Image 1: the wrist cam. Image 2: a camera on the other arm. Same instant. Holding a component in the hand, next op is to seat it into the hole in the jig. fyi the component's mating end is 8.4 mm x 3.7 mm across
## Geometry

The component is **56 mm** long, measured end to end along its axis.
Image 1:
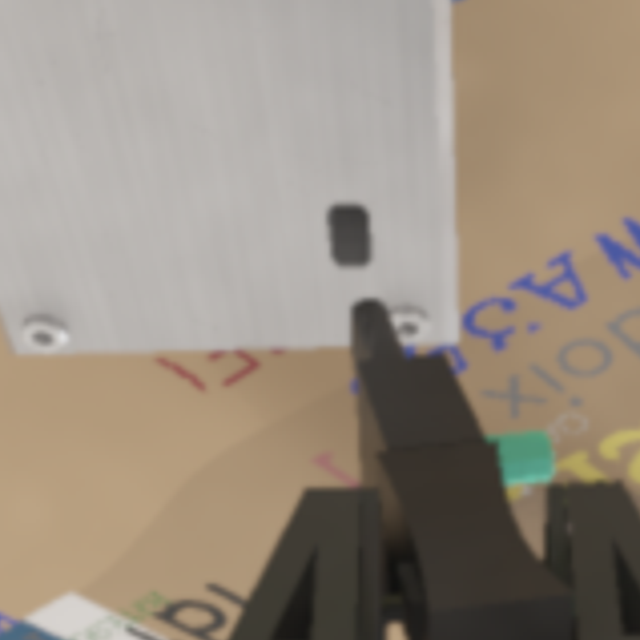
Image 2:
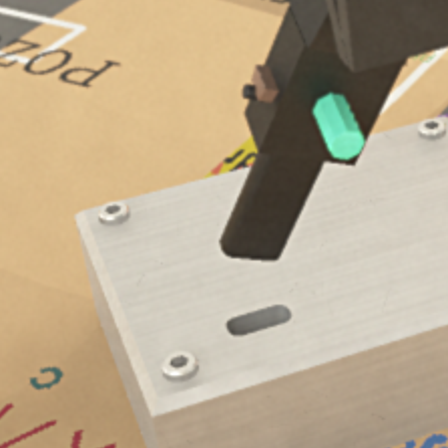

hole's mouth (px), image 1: (349, 236)
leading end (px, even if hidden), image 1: (368, 337)
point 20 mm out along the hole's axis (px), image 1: (344, 386)
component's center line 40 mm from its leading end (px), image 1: (452, 554)
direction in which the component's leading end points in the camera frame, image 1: [-0.21, -0.50, 0.84]
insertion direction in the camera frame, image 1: [-0.02, -0.82, 0.58]
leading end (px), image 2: (249, 250)
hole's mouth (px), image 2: (259, 320)
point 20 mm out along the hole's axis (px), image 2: (241, 199)
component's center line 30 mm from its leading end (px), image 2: (332, 65)
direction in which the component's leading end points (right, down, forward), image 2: [-0.39, 0.74, 0.54]
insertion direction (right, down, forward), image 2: [0.05, 0.82, 0.56]
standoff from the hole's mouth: 13.4 mm
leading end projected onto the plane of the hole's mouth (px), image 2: (260, 330)
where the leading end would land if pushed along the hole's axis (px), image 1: (370, 239)

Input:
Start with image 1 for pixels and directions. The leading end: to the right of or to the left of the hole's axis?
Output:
right

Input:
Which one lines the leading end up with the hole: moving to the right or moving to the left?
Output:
left

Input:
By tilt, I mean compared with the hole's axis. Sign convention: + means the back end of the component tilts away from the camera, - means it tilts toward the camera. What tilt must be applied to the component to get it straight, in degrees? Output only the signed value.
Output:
+24

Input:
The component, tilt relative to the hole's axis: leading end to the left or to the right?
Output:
left

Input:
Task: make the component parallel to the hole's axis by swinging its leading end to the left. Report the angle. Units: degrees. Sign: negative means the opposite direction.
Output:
-9
